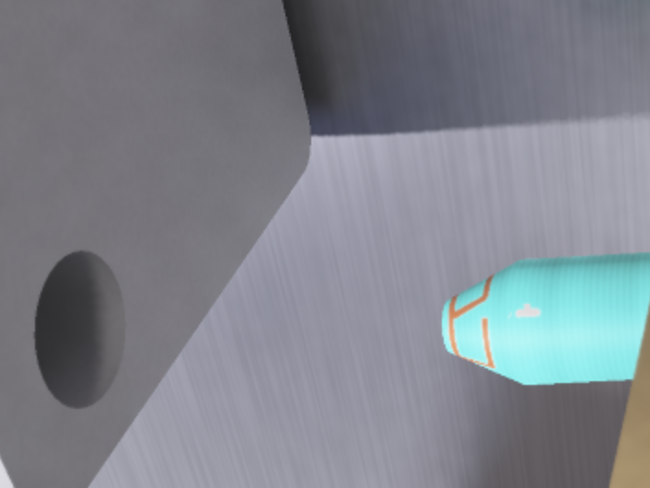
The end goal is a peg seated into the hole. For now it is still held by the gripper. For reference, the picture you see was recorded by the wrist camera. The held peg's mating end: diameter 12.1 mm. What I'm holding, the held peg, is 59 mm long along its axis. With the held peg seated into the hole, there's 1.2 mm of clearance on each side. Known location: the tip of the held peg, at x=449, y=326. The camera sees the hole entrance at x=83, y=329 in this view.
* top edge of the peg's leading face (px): x=448, y=299
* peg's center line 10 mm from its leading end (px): x=552, y=320
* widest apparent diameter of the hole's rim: 158 px
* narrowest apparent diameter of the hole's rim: 91 px
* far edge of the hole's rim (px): x=125, y=328
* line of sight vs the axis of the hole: 60°
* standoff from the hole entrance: 32 mm
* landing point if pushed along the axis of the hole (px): x=119, y=330
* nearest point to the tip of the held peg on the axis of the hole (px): x=433, y=324
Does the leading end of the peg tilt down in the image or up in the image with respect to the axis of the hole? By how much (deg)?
2° down
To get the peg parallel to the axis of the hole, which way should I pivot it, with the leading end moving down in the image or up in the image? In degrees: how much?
2° up
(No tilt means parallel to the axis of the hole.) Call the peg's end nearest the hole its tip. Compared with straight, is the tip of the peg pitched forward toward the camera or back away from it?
The tip is pitched back away from the camera.
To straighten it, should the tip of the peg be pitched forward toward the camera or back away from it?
The tip should be pitched forward toward the camera.
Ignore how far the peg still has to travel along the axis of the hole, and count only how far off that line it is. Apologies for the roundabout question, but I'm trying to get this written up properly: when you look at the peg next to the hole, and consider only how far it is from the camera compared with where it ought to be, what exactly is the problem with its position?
It's too far from the camera
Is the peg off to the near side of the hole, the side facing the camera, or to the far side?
far
